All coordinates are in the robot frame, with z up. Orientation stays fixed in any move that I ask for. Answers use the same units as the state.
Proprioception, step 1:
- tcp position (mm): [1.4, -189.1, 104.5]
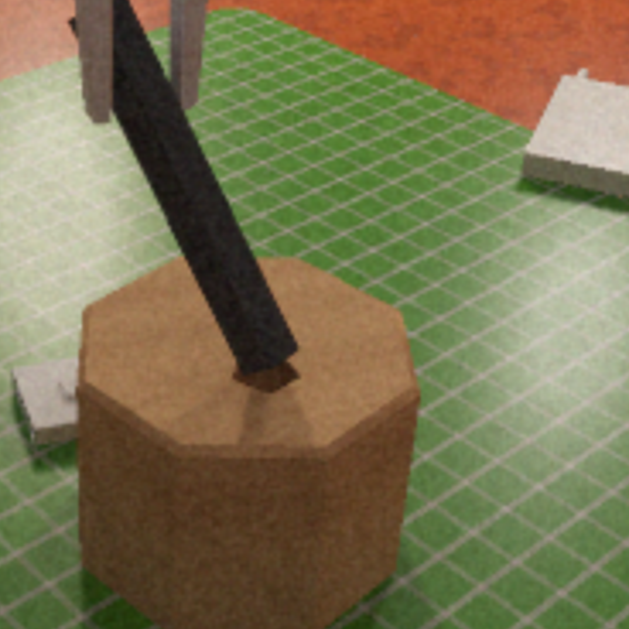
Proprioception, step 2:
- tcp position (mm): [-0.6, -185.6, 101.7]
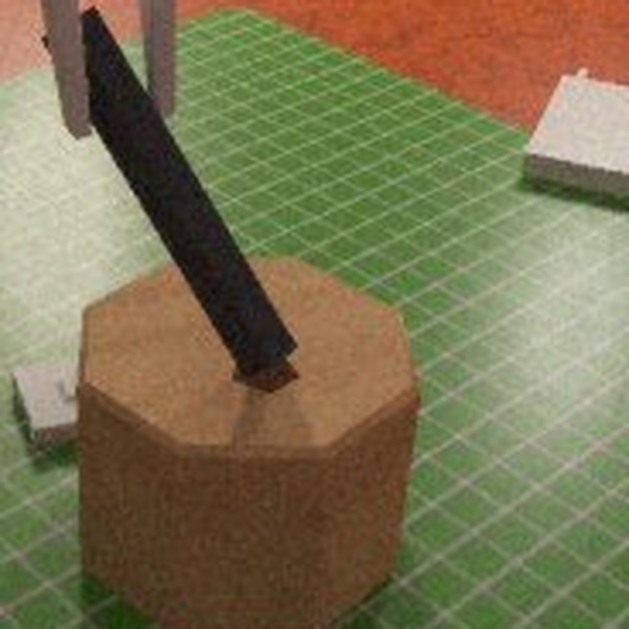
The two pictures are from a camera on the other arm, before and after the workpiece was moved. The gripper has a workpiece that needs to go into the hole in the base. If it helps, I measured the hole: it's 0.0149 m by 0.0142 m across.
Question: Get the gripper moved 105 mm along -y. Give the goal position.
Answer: [-0.6, -290.6, 101.7]
